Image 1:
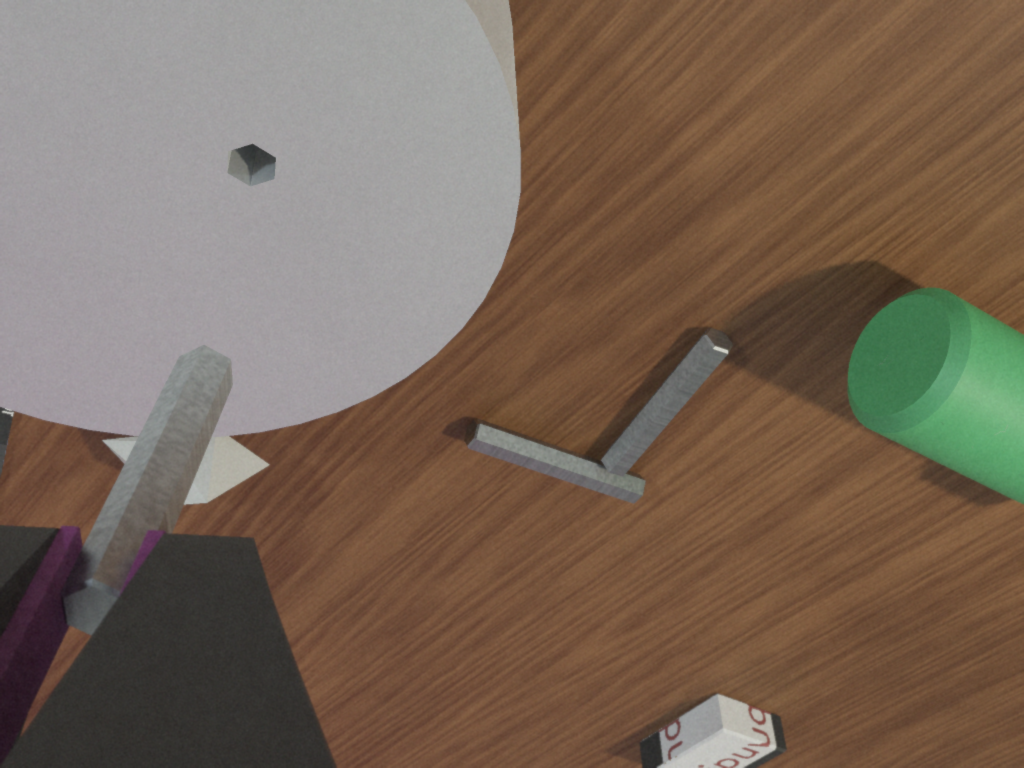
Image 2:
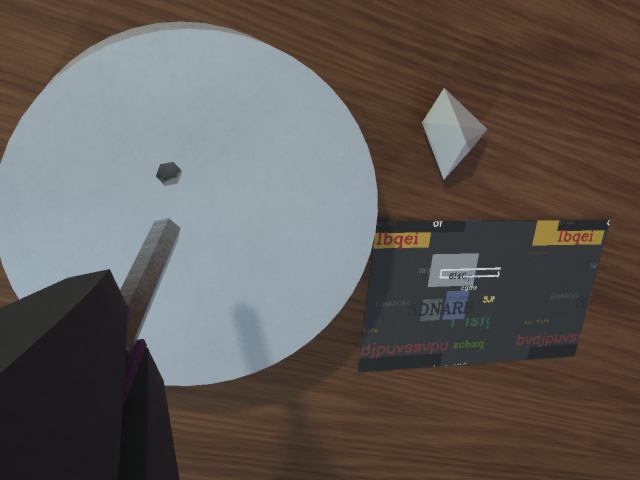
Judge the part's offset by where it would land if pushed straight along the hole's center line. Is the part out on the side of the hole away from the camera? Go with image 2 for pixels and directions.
Yes

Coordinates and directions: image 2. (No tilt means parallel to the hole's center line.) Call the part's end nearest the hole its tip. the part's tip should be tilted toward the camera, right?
no

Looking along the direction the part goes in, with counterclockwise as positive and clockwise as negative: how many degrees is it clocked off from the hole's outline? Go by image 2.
8°

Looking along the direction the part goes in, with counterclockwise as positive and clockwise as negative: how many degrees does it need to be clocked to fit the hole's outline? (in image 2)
-8°

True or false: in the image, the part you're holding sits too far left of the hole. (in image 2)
True

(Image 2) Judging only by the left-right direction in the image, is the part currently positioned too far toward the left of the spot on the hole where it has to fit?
Yes

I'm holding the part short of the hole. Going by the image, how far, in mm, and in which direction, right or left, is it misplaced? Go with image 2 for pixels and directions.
2 mm, left

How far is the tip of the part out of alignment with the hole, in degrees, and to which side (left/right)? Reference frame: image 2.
16 degrees, right
